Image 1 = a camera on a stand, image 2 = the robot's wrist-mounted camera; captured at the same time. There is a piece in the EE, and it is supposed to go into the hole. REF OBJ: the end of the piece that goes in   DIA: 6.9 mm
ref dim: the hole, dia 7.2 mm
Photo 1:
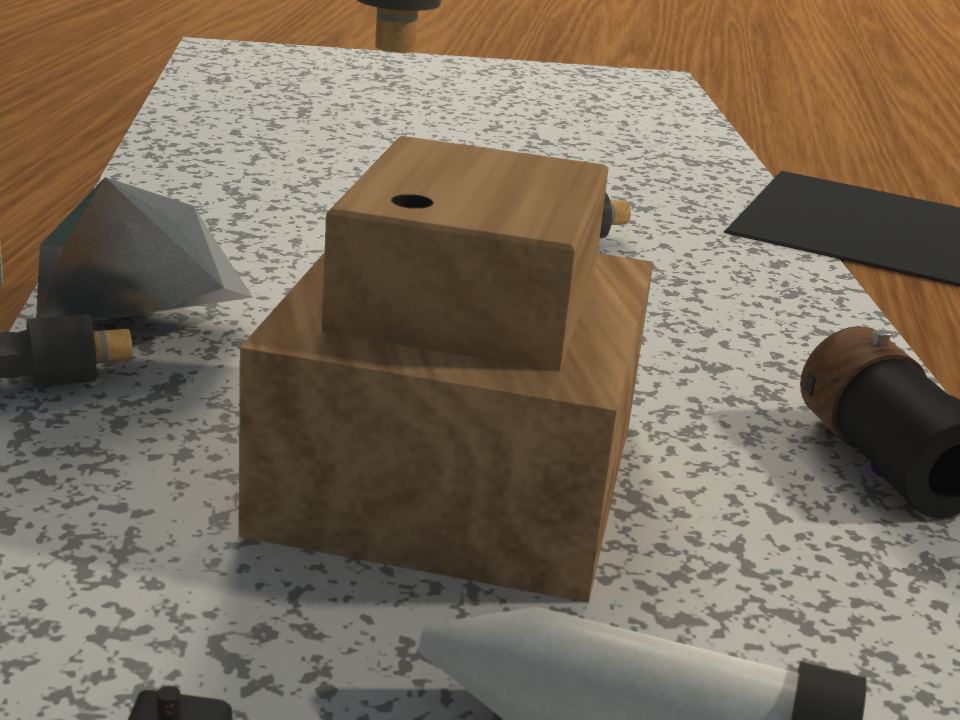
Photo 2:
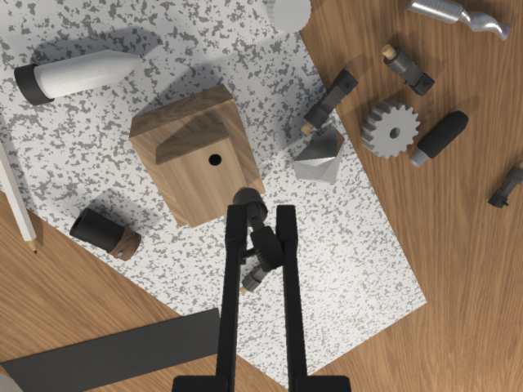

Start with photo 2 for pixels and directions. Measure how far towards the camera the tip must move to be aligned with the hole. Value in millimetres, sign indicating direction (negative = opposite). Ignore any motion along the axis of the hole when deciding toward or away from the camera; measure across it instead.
11.6
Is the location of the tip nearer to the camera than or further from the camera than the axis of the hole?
further
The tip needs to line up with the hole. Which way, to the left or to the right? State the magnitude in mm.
left, 7.4 mm
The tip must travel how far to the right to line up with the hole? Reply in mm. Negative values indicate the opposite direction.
-7.4
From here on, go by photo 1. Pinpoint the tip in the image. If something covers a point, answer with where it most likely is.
(395, 48)
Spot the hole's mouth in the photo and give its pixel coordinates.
(412, 201)
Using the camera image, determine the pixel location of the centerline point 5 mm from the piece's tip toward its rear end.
(397, 18)
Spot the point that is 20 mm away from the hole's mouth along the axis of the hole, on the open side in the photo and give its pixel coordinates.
(419, 85)
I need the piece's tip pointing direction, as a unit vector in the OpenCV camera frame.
[-0.09, 0.89, 0.44]
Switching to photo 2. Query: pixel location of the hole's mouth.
(215, 159)
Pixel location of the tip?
(243, 192)
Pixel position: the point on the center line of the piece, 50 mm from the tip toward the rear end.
(271, 257)
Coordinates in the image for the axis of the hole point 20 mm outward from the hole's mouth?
(221, 176)
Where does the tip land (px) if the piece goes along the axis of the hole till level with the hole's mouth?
(234, 172)
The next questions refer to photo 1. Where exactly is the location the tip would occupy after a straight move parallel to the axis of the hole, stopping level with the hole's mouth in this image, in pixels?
(388, 175)
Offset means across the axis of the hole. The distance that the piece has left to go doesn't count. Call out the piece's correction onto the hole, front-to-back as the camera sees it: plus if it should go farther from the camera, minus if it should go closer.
-13.0 mm
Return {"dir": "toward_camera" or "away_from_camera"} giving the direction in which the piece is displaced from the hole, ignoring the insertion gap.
{"dir": "away_from_camera"}
